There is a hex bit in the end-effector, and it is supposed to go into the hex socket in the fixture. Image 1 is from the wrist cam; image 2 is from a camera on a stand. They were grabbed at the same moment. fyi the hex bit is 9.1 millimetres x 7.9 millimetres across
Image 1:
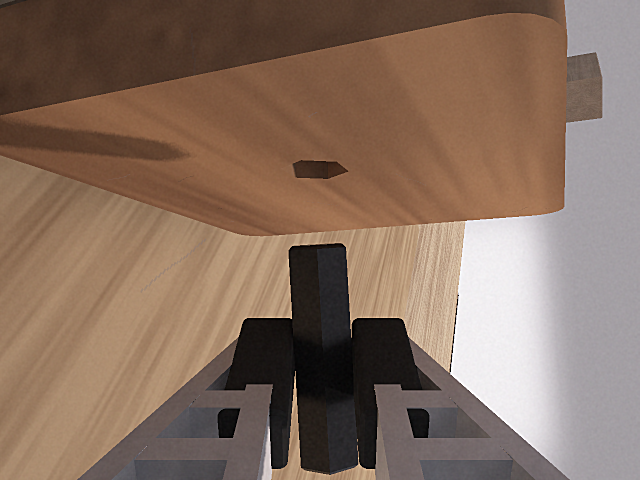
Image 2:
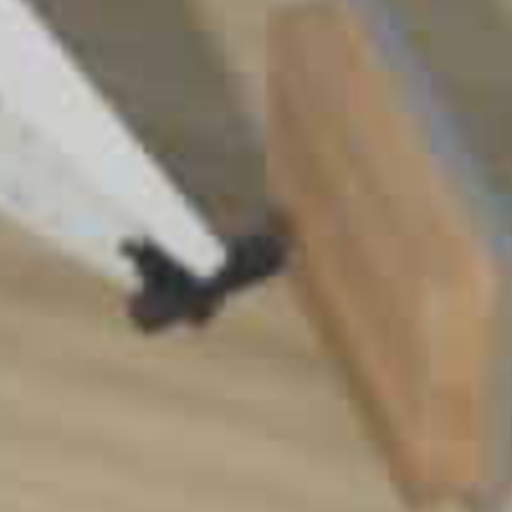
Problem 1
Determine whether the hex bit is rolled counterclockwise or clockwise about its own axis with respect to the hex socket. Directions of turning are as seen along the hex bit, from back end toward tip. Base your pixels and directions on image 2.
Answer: clockwise
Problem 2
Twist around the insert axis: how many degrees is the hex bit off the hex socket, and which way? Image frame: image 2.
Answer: 22°, clockwise
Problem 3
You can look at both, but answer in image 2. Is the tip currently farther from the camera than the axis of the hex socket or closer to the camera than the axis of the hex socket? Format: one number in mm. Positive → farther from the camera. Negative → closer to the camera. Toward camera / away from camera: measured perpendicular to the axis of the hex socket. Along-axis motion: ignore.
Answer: -0.3
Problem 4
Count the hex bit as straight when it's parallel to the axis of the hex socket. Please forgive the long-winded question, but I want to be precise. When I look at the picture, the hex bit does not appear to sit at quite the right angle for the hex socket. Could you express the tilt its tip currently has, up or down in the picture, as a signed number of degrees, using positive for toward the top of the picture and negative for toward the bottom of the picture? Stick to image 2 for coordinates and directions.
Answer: +9°
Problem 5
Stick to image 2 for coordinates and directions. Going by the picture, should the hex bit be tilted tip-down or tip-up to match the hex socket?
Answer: tip-down
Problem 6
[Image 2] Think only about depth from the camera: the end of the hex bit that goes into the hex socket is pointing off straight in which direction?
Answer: Away from the camera
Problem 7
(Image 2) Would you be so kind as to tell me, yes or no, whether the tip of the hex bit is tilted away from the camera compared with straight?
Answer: Yes
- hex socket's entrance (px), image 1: (315, 170)
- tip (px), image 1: (317, 244)
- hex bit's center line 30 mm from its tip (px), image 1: (329, 458)
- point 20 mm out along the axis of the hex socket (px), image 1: (314, 310)
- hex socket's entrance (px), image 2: (328, 233)
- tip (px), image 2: (275, 248)
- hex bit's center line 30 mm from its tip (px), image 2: (137, 315)
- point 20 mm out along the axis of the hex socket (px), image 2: (229, 262)
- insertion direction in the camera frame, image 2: [0.94, -0.25, 0.22]
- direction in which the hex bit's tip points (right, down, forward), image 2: [0.86, -0.38, 0.33]
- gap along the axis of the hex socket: 10.8 mm
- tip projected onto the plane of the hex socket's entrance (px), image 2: (328, 233)
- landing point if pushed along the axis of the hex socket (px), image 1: (317, 170)
